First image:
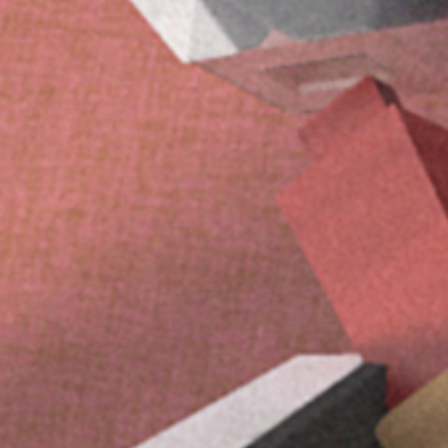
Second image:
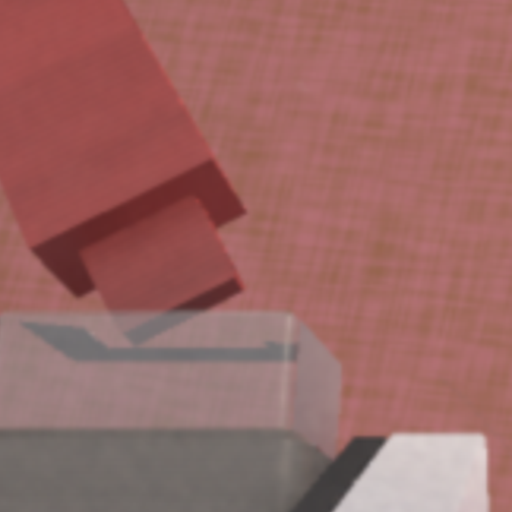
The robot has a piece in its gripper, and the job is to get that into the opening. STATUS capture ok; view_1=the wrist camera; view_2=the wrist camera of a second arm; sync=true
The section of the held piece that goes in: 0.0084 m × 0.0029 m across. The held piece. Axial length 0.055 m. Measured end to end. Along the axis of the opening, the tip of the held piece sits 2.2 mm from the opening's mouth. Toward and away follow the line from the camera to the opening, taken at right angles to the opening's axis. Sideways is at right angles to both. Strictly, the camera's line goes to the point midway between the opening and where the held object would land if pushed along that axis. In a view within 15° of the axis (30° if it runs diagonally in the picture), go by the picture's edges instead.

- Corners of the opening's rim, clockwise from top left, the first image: x=267, y=73, x=362, y=58, x=392, y=77, x=299, y=91
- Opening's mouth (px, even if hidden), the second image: x=177, y=337
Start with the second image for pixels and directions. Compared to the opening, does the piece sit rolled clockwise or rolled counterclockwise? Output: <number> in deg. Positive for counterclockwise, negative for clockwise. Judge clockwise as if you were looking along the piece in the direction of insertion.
2
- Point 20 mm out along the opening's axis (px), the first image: x=304, y=298
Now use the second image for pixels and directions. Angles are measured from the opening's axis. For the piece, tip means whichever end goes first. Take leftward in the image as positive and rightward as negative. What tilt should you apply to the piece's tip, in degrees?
28°
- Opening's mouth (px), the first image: x=330, y=75
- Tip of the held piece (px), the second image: x=184, y=312
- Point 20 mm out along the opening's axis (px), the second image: x=202, y=55
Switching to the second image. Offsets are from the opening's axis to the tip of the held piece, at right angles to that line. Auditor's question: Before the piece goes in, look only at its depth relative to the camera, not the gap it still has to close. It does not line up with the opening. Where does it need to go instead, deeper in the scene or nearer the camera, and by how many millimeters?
Nearer the camera, 2 mm
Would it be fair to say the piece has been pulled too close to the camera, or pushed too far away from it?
pushed
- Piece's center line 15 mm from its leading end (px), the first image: x=408, y=241
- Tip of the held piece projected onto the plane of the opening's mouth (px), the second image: x=181, y=344
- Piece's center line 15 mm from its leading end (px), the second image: x=93, y=134
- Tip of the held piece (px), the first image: x=343, y=106
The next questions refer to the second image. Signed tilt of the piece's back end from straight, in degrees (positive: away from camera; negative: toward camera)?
+13°
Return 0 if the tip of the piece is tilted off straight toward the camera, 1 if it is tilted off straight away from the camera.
0
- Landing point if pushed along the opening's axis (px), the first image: x=346, y=82
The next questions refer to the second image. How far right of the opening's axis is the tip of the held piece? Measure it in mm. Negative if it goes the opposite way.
0
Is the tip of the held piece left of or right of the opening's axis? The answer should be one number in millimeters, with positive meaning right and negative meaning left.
0
